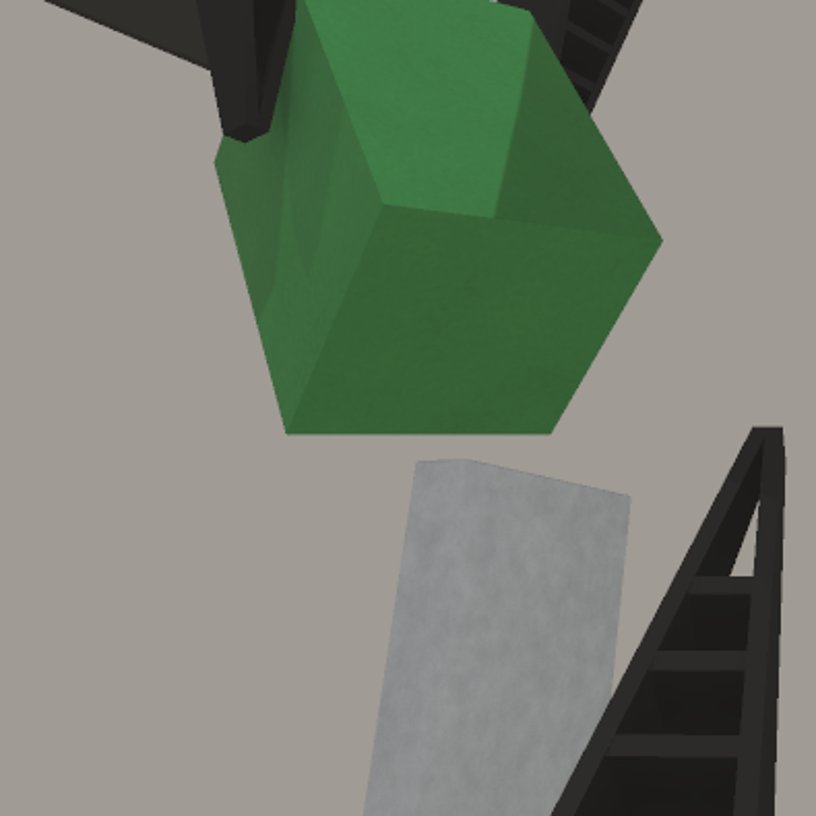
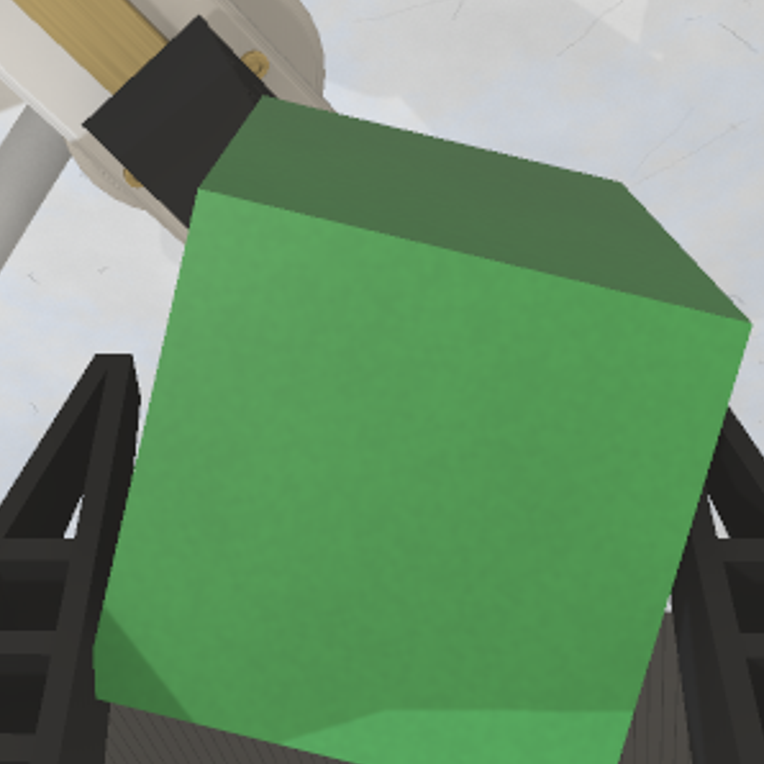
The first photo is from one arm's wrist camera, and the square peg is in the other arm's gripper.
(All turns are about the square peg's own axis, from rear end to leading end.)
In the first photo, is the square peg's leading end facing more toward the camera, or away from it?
Toward
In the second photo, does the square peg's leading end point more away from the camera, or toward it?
Away
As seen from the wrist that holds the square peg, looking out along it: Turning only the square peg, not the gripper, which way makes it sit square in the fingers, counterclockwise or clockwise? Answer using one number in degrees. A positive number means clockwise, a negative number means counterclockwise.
-14.8
